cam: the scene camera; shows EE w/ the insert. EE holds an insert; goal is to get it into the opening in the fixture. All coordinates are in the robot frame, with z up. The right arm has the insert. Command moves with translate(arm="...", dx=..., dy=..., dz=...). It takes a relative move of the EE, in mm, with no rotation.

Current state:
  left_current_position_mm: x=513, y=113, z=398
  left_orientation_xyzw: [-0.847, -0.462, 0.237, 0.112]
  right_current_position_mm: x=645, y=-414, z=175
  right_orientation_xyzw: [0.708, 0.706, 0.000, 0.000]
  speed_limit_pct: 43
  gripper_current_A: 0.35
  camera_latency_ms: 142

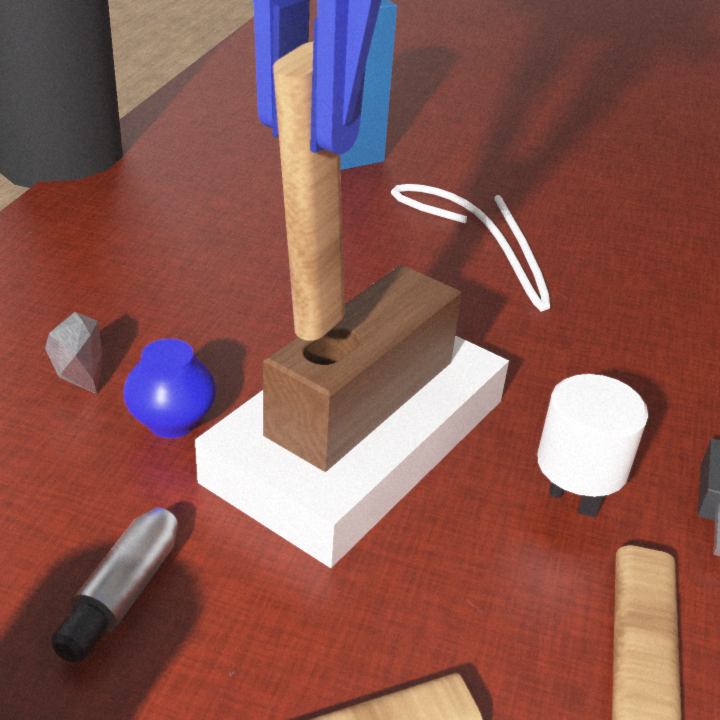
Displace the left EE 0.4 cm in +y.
translate(arm="left", dx=0, dy=4, dz=0)
